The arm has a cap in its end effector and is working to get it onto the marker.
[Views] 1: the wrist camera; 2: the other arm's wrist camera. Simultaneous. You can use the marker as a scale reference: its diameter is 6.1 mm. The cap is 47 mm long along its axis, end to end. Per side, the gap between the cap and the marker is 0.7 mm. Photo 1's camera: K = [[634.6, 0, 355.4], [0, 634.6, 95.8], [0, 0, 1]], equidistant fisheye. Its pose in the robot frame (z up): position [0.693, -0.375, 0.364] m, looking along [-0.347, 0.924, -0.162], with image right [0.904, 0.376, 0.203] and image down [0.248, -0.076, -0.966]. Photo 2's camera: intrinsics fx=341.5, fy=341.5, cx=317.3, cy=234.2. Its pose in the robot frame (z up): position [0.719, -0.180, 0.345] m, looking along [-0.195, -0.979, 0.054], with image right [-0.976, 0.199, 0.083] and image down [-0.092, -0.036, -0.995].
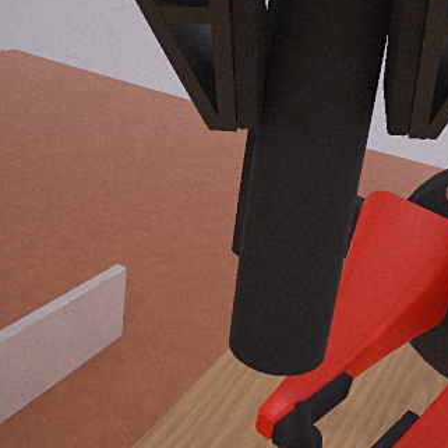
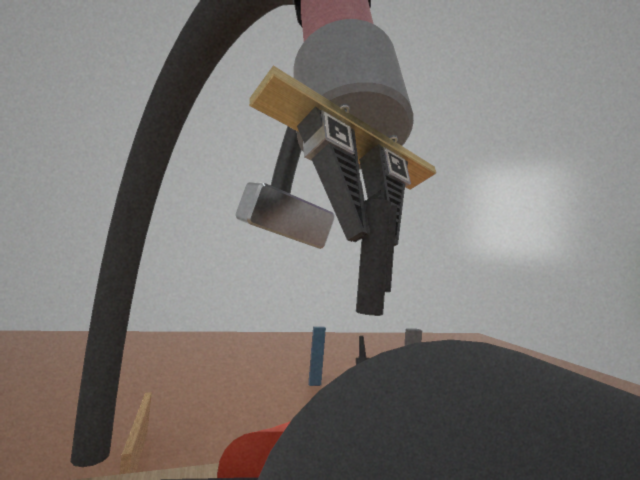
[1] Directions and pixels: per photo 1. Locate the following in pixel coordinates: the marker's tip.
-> (301, 406)
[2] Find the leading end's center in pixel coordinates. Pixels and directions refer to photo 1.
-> (276, 348)
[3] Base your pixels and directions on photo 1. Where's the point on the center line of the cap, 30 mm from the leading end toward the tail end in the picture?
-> (317, 102)
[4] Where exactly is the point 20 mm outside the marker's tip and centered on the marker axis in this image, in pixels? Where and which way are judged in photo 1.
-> (301, 304)
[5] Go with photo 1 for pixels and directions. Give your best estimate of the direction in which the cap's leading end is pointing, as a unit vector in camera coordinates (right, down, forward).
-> [-0.18, 0.97, 0.18]
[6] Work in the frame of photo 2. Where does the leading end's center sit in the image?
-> (369, 313)
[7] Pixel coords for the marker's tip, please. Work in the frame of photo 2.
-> (361, 335)
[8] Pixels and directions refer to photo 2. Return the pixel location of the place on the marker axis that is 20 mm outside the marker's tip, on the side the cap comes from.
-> (358, 287)
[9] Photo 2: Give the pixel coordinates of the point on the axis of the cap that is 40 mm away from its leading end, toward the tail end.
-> (376, 218)
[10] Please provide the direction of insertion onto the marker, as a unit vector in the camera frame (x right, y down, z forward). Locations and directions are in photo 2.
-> [0.01, 0.91, -0.41]
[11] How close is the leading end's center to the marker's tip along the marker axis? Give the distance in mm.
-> 9.0 mm
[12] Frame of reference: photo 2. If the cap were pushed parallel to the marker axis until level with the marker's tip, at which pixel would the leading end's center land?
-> (370, 335)
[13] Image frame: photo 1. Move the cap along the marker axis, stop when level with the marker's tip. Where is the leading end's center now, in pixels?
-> (278, 390)
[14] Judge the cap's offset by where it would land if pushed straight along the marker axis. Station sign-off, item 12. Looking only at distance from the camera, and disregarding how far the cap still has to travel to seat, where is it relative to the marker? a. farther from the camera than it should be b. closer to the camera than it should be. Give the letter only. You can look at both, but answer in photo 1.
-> a
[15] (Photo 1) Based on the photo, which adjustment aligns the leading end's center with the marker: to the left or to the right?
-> right
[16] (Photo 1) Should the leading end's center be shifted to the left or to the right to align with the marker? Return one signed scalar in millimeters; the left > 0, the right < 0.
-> -2.8
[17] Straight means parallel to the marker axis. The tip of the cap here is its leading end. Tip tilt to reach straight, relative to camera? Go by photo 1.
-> 18.2° away from the camera.
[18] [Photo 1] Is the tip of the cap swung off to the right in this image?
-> No.
